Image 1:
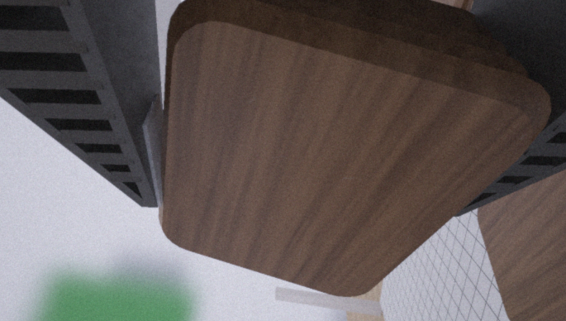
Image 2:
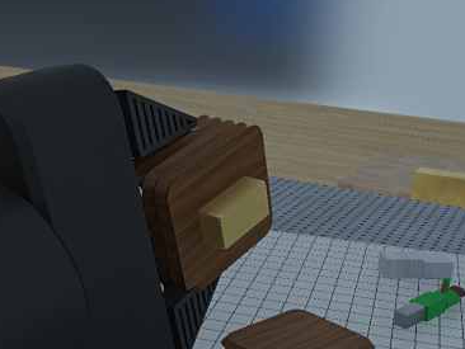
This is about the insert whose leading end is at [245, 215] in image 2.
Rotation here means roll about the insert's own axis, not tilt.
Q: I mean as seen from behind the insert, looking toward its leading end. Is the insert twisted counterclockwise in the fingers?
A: no
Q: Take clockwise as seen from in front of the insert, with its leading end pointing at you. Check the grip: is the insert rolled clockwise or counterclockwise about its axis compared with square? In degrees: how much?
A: 10° counterclockwise
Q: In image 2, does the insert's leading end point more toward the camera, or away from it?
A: toward
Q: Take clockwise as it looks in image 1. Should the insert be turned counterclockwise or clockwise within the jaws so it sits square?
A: counterclockwise
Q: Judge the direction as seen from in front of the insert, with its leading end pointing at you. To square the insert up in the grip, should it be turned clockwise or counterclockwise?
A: clockwise
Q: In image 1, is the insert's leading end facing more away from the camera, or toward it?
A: away
